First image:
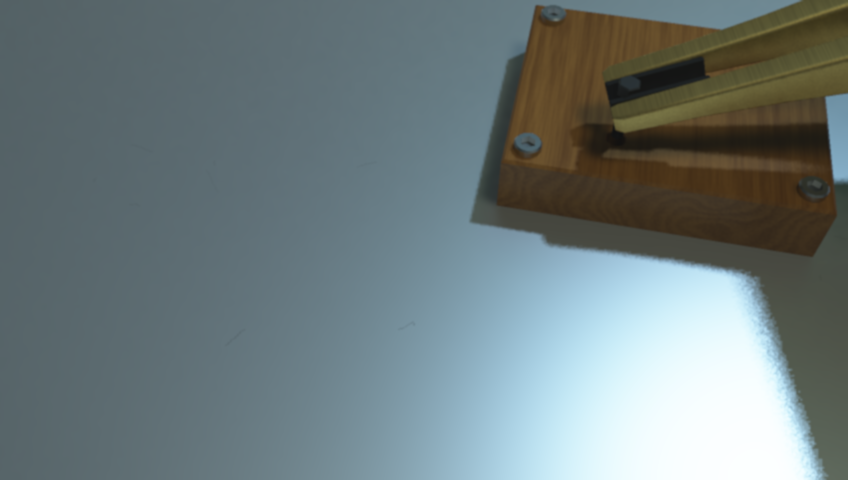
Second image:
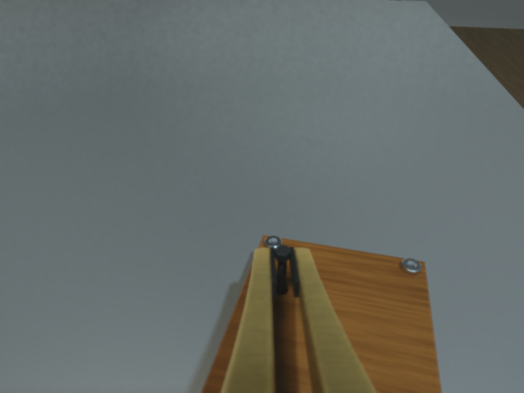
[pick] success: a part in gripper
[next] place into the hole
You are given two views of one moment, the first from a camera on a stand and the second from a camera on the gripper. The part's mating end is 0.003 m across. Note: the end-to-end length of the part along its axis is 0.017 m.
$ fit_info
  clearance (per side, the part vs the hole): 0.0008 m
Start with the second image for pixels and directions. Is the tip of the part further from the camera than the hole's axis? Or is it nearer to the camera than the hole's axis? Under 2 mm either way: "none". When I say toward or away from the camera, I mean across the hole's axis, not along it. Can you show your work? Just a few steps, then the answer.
The second image: leading end at x=281, y=286, hole at x=281, y=289
The first image: leading end at x=617, y=135, hole at x=616, y=138
Let g be the gap along the axis, d the offset away from the second image's camera, and s the offset to the right in the second image
s ≈ 0.0 mm
In the second image it looks 0.7 mm out along the axis: 0.66 g + 0.75 d = 0.7
In the first image it looks 0.8 mm out along the axis: 0.72 g - 0.19 d + 0.67 s = 0.8
Solving: g = 1.1 mm, d = 0.0 mm
Answer: none
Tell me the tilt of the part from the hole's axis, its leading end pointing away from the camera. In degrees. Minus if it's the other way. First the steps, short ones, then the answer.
If it were straight, the part would be seen about 42° from end-on
It's seen about 42° from end-on
Its back end leans 42 - 42 = 0°
Answer: 0
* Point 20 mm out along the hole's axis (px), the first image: x=631, y=75
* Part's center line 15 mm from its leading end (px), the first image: x=628, y=88
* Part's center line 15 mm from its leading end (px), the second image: x=282, y=253
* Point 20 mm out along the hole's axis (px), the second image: x=283, y=244
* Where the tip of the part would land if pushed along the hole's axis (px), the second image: x=281, y=289
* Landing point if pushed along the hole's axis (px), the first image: x=616, y=138
